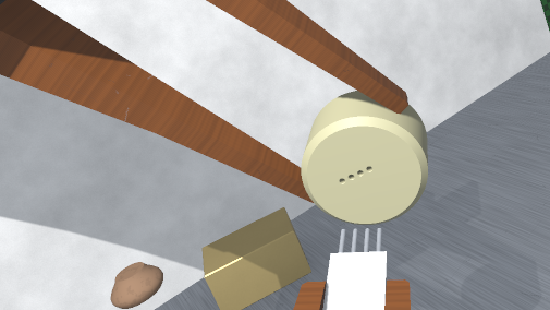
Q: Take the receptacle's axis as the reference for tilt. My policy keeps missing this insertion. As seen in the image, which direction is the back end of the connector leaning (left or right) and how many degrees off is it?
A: Right, 2 degrees
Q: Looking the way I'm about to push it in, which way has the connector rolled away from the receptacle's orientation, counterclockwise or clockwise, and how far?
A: Clockwise, 26°.
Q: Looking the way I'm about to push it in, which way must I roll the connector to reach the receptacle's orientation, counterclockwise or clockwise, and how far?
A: Counterclockwise, 26°.
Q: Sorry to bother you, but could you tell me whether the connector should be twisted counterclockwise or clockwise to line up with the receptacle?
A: Counterclockwise
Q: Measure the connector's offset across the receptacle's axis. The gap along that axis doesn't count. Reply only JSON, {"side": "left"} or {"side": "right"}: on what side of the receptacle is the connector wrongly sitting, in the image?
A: {"side": "right"}
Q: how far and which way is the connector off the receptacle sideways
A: 3 mm right
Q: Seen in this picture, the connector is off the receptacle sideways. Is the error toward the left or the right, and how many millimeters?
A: Toward the right, 3 mm
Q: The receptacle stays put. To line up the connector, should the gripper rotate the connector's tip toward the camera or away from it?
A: Rotate the tip 5° away from the camera.
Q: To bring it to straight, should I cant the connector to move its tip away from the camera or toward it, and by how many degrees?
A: Tip away from the camera, 5°
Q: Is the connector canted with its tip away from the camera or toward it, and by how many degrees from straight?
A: Tip toward the camera, 5°
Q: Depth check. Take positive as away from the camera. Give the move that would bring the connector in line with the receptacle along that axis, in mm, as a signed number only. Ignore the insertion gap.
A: +3
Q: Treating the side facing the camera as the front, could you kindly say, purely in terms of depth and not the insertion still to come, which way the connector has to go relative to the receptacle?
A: Toward the back
